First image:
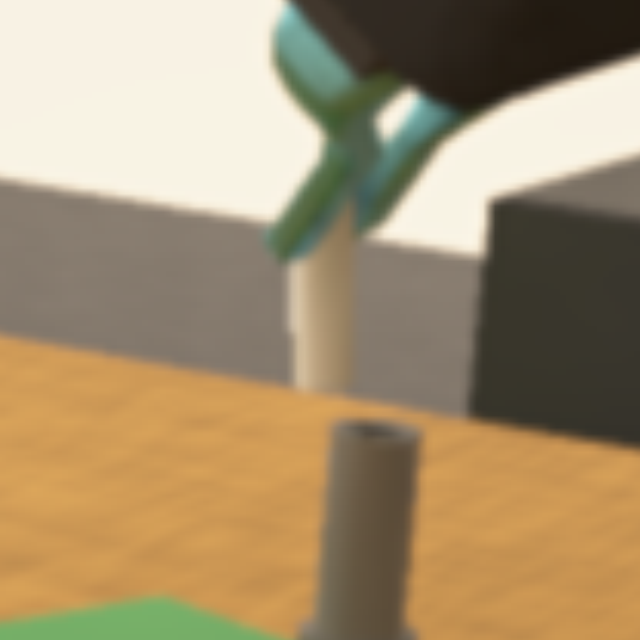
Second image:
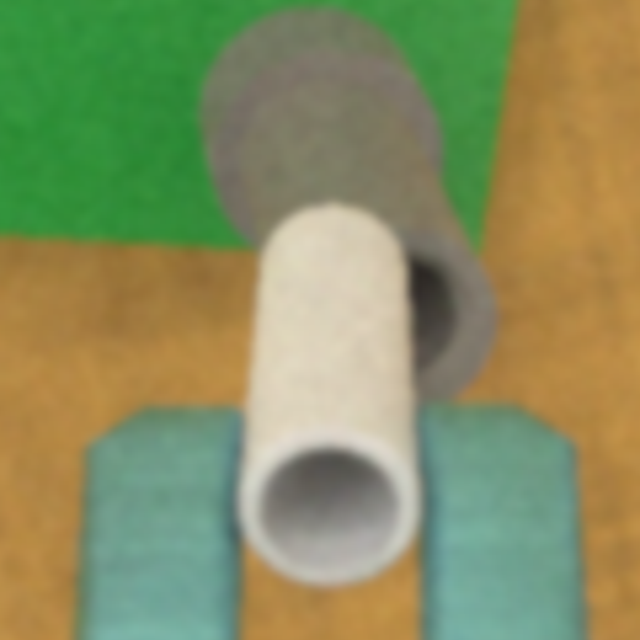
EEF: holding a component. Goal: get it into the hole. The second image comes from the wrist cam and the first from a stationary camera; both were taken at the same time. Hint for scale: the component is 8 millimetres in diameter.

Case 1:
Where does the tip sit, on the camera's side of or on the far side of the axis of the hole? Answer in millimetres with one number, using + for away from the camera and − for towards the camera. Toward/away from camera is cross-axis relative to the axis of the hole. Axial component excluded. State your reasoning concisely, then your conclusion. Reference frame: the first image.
The first image: tip at (324, 382), hole at (376, 428)
The second image: tip at (332, 272), hole at (393, 326)
Let g be the gap along the axis, d the offset away from the first image's camera, and s the offset to the right in the first image
s ≈ -7.5 mm
In the first image it looks 5.5 mm out along the axis: 0.98 g + 0.22 d = 5.5
In the second image it looks -2.1 mm across the axis (right is positive): 0.95 d + 0.3 s = -2.1
Solving: g = 5.6 mm, d = 0.2 mm
=> +0.2

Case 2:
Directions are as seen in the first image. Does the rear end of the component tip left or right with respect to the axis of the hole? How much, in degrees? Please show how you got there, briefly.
Tip at (324, 382)
10 mm back along its center line: (323, 310)
If it were straight, that would be at (330, 309)
The difference has a component of 6.7 px left
At about 7.51 px/mm, that's 6.7 / 7.51 = 0.9 mm
Its rear end leans asin(0.9 / 10) = 5° that way, so its tip points right
=> Left, 5°

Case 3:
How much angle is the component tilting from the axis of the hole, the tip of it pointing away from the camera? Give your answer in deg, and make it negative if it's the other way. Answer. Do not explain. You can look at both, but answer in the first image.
+6
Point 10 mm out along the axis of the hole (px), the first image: (383, 355)
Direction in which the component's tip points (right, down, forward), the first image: [0.01, 0.92, 0.39]
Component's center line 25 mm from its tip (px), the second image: (329, 491)
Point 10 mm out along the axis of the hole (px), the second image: (422, 401)
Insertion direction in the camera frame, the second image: [-0.13, -0.35, 0.93]
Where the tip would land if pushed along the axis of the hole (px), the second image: (319, 234)
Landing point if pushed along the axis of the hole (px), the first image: (320, 423)

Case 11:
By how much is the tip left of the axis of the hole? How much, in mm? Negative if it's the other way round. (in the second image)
+2.2

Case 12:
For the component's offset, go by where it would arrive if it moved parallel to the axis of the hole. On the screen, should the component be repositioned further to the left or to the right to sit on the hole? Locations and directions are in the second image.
It should be repositioned further to the right.
